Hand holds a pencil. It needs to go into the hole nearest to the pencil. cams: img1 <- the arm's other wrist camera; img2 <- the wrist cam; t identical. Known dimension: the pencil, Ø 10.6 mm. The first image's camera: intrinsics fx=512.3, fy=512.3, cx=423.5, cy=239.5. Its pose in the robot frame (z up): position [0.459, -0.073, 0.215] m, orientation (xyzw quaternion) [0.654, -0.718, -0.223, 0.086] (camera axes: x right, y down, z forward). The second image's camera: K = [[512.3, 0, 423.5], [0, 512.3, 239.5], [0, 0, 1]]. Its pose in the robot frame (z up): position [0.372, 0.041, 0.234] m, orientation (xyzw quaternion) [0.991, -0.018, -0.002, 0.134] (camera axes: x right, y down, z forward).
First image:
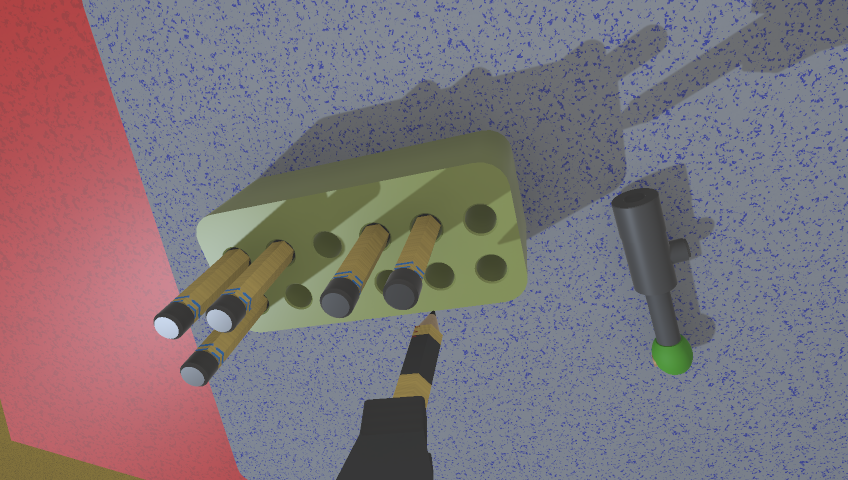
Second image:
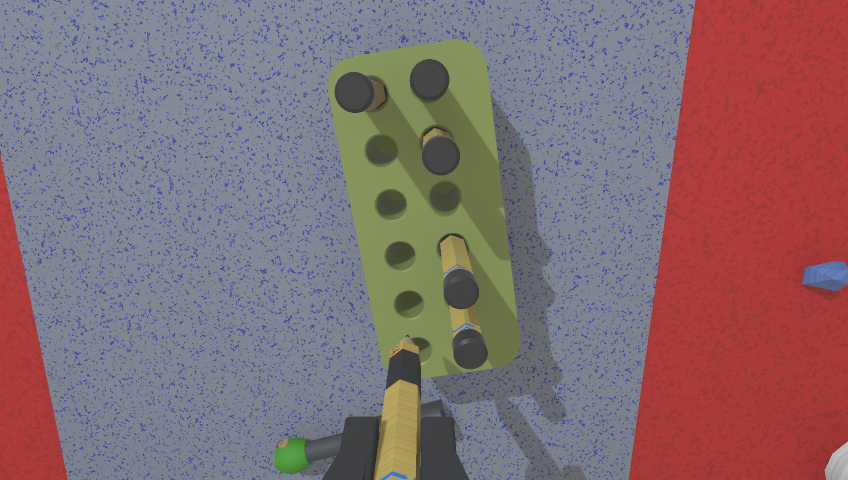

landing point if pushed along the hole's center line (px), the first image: (443, 276)
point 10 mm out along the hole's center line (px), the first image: (435, 289)
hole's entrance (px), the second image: (409, 305)
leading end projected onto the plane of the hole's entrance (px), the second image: (409, 308)
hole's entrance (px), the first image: (439, 276)
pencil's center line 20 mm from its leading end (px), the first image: (423, 348)

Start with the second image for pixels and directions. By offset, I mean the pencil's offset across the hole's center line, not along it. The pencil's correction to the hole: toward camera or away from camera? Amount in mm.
Toward camera, 1.4 mm.
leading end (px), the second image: (407, 336)
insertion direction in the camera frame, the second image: [0.00, -0.27, 0.96]
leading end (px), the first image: (433, 311)
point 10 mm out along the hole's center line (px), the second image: (408, 315)
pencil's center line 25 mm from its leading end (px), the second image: (404, 373)
